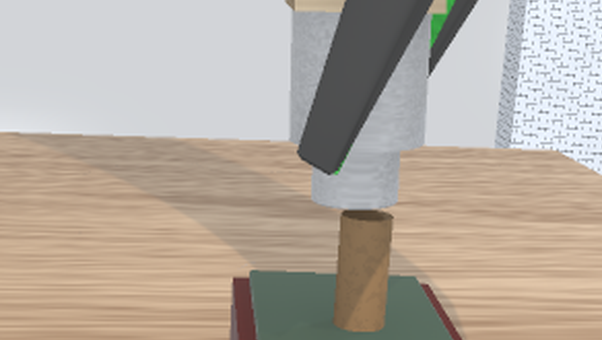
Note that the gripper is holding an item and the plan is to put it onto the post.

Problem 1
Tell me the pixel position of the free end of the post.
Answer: [367, 215]

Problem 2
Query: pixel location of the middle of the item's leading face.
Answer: [354, 200]

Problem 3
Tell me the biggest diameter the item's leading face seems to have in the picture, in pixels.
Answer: 87

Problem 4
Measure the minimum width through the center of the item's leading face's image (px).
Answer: 18

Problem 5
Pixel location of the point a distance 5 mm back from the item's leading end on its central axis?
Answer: [355, 169]

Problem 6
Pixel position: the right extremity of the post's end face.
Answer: [393, 216]

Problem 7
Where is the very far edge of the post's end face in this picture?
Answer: [367, 209]

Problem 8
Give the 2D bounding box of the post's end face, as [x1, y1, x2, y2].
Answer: [340, 209, 393, 221]

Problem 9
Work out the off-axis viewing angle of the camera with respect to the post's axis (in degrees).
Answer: 77

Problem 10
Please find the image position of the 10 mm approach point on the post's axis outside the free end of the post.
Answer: [371, 152]

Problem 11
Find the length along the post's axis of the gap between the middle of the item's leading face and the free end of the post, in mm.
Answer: 2.0

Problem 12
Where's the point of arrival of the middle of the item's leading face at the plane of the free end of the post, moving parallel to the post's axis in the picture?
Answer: [353, 213]

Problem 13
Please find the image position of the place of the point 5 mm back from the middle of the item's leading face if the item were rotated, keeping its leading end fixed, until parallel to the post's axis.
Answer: [356, 169]

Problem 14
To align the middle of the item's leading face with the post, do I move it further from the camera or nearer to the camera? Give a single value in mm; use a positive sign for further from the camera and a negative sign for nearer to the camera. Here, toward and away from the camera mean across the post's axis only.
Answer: -0.6
